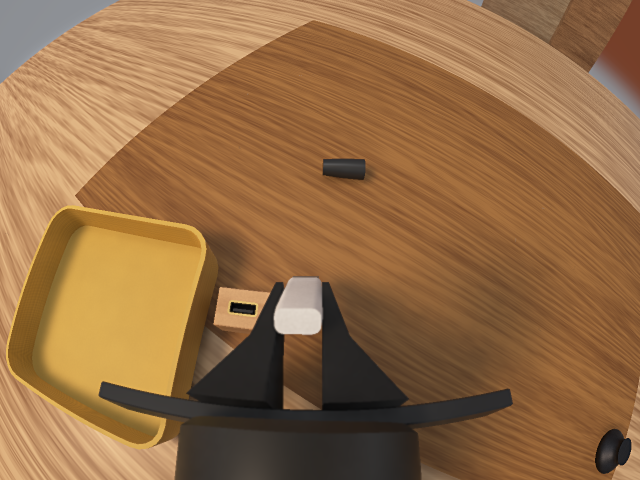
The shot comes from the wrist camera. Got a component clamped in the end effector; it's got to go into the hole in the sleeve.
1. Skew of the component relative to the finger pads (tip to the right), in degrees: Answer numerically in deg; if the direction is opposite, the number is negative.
0

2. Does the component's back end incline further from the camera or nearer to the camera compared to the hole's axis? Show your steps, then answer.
Tip at (306, 280)
50 mm back along its center line: (298, 317)
If it were straight, that would be at (309, 228)
The difference has a component of 74.7 px nearer to the camera
At about 3.16 px/mm, that's 74.7 / 3.16 = 23.6 mm
Its back end leans asin(23.6 / 50) = 28° that way, so its tip points further from the camera
Answer: Nearer

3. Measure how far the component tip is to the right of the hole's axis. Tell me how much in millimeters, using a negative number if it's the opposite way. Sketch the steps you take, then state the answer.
Tip at (306, 280), hole at (242, 308)
Gap along the axis ≈ 7.4 mm
Pushed straight in, it lands at (305, 285)
Its miss has a component of 67.3 px to the right
Scale that way ≈ 2.1 px/mm
Offset = 67.3 / 2.1 = 32.0 mm
Answer: +32.0

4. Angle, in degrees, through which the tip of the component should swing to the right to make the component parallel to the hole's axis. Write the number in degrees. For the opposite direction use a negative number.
-13

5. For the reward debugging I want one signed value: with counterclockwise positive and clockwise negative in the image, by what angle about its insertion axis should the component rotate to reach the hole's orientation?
-5°

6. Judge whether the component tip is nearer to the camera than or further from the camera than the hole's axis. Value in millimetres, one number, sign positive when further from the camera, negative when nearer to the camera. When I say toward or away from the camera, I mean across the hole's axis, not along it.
+2.1

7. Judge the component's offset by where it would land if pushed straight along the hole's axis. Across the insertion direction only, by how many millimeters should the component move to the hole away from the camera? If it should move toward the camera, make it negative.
-2.1 mm
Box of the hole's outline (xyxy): [229, 301, 256, 315]
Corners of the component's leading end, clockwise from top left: (292, 275), (319, 275), (319, 285), (293, 285)
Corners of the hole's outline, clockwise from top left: (230, 301), (256, 304), (255, 315), (229, 312)
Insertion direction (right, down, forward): [-0.06, 0.44, 0.89]
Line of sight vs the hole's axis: 17°
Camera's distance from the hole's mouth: 14.5 cm
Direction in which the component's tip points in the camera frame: [0.00, -0.09, 1.00]
